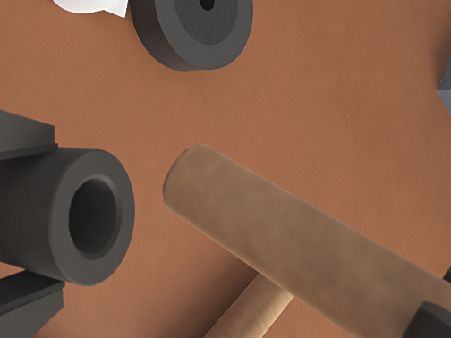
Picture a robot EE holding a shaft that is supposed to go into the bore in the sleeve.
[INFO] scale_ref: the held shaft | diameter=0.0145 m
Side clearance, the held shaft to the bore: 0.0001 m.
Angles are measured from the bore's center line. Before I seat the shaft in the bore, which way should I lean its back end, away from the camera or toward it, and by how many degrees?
Toward the camera, by 8 degrees.

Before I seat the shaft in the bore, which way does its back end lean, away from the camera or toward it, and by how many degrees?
Away from the camera, by 8 degrees.

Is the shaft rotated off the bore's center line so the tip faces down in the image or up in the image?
up

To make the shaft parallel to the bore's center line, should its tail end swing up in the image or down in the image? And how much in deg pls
25° up

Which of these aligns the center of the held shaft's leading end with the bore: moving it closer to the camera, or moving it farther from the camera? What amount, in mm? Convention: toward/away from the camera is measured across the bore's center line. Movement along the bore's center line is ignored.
8.5 mm closer

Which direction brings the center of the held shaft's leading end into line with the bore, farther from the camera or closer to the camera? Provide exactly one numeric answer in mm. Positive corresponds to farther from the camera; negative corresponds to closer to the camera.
-8.5
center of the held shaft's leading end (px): [182, 173]
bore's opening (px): [96, 216]
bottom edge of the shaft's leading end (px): [167, 201]
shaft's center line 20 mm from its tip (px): [277, 233]
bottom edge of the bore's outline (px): [92, 255]
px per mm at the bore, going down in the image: 5.2
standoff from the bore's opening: 13.5 mm
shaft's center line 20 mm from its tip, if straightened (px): [284, 182]
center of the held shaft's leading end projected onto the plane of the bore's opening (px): [126, 168]
